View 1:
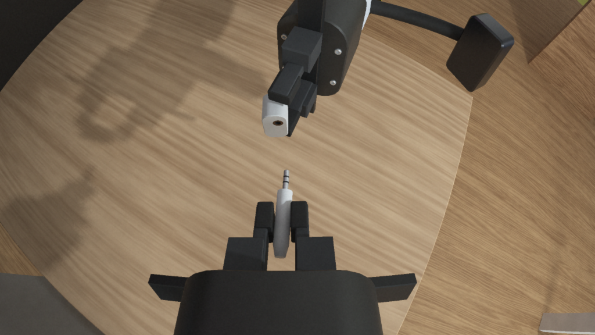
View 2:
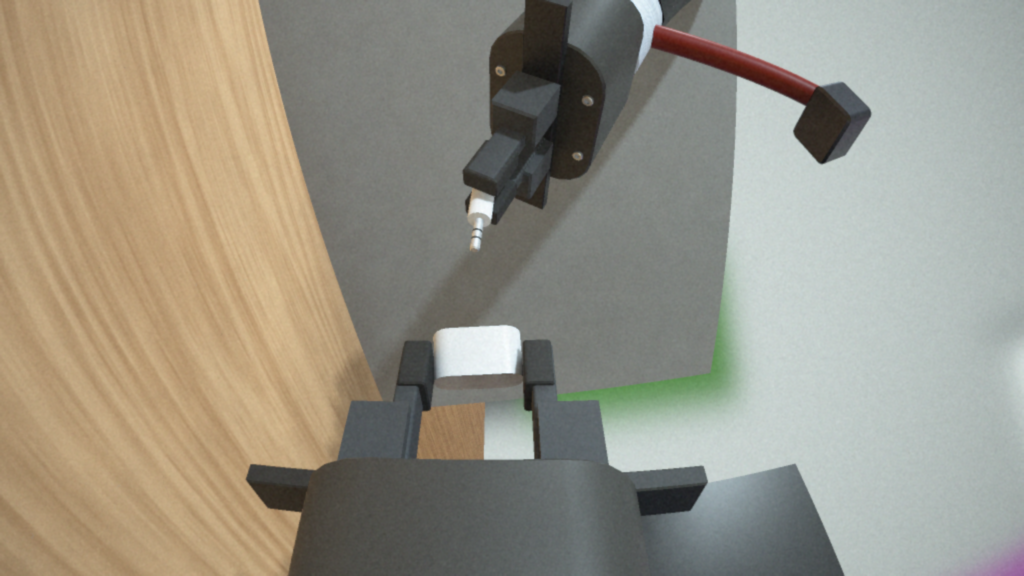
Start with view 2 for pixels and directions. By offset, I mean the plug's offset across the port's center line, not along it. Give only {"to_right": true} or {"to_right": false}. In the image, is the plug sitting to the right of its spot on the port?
{"to_right": false}
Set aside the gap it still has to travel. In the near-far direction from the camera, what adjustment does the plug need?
Move it farther from the camera.
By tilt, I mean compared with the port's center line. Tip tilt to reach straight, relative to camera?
4° away from the camera.
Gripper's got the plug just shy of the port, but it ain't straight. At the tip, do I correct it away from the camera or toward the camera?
Away
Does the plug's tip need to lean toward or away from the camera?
It needs to lean away from the camera.
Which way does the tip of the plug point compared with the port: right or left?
Left
